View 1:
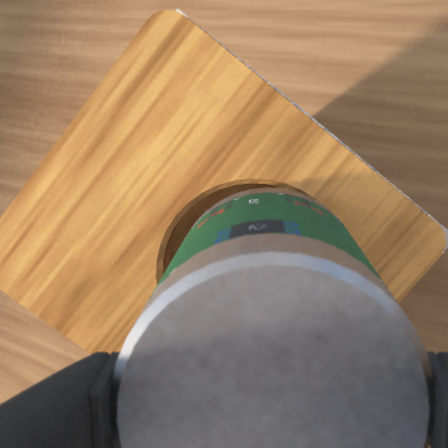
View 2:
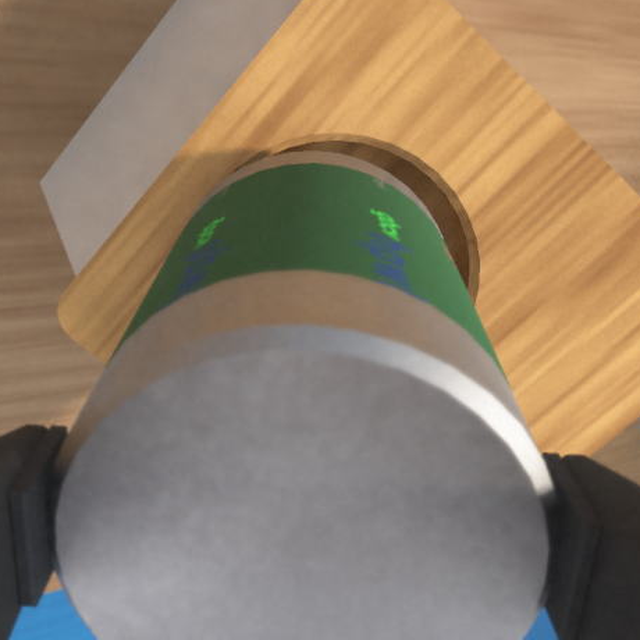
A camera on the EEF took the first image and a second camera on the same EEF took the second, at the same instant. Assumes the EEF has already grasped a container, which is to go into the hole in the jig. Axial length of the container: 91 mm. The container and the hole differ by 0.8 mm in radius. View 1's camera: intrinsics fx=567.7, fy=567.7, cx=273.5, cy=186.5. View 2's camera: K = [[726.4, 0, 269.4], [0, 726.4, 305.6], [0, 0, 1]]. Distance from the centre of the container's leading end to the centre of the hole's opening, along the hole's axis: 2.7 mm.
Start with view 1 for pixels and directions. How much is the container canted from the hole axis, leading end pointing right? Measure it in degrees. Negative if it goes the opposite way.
-1
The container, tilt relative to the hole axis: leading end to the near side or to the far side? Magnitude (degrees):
3° to the far side
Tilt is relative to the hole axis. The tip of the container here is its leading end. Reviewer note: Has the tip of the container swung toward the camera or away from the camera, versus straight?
The tip has swung 3° away from the camera.
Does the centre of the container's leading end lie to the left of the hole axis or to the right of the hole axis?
right
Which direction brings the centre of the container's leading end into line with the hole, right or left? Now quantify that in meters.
0.005 m left
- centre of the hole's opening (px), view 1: (254, 275)
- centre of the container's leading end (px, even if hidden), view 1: (268, 277)
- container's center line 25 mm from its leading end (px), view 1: (269, 301)
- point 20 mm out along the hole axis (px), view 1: (252, 296)
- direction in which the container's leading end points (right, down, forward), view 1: [-0.02, -0.14, 0.99]
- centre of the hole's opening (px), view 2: (331, 281)
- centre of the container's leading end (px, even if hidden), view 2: (310, 284)
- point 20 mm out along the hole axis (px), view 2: (333, 312)
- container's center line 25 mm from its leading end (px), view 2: (307, 331)
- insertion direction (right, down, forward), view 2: [0.05, -0.37, 0.93]
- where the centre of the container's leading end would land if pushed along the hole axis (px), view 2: (310, 281)
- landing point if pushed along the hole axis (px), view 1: (268, 274)
